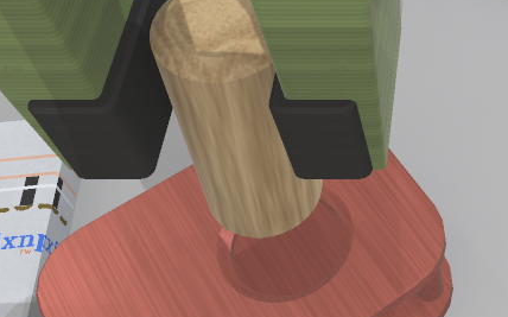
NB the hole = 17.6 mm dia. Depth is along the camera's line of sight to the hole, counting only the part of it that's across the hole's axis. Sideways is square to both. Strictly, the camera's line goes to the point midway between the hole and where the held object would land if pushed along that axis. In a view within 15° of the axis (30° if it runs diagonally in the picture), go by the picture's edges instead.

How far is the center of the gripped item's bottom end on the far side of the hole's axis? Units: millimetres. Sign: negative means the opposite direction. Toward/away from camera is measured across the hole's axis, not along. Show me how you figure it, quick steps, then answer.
Leading end at (267, 194), hole at (285, 238)
Gap along the axis ≈ 12.0 mm
Pushed straight in, it lands at (284, 232)
Its miss has a component of 5.9 px farther from the camera
Scale that way ≈ 5.54 px/mm
Offset = 5.9 / 5.54 = 1.1 mm
Final answer: 1.1
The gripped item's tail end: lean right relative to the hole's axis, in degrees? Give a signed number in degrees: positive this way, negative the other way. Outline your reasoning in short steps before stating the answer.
Leading end at (267, 194)
30 mm back along its center line: (234, 68)
If it were straight, that would be at (212, 71)
The difference has a component of 21.3 px right
At about 8.62 px/mm, that's 21.3 / 8.62 = 2.5 mm
Its tail end leans asin(2.5 / 30) = 5° that way, so its leading end points left
Final answer: 5
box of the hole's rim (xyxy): [228, 189, 342, 291]
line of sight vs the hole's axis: 30 deg
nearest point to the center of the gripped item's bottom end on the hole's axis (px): (268, 200)
